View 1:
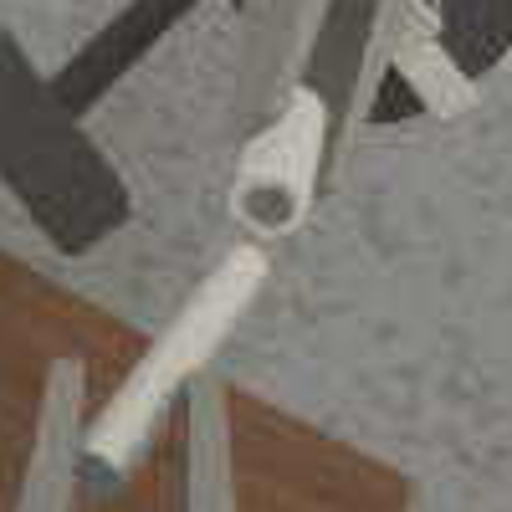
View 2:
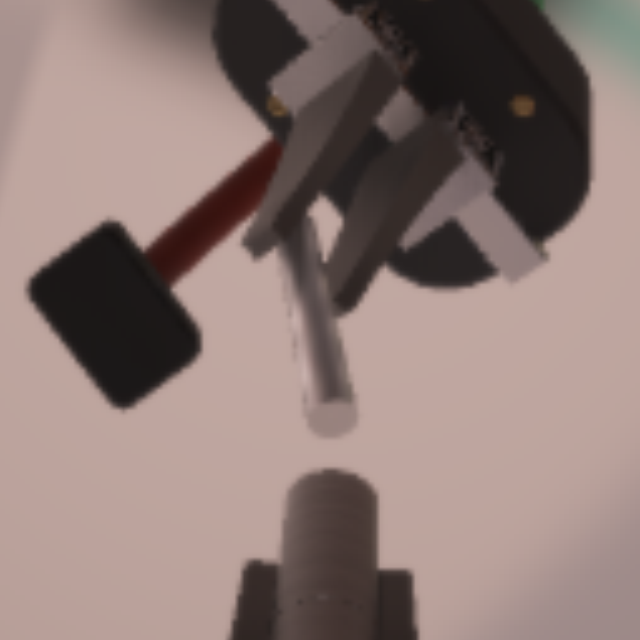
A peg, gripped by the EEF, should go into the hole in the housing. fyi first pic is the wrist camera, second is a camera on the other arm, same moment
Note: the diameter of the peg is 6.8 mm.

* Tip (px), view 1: (244, 267)
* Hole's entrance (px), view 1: (268, 206)
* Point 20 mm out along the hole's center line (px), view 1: (246, 290)
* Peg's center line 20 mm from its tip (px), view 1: (186, 349)
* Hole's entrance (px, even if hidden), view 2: (332, 502)
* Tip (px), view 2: (333, 420)
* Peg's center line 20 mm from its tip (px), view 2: (313, 324)
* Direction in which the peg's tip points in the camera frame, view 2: [0.14, 0.48, -0.87]
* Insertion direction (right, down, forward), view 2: [-0.04, 0.39, -0.92]
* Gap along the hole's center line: 14.8 mm
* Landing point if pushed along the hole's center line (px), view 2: (328, 495)
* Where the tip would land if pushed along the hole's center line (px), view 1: (260, 207)

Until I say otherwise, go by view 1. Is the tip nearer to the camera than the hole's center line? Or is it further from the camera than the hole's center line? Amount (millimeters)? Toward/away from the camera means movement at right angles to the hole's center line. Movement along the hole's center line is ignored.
Further, 0.4 mm

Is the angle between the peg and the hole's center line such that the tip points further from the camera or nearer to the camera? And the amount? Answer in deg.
Further, 3°
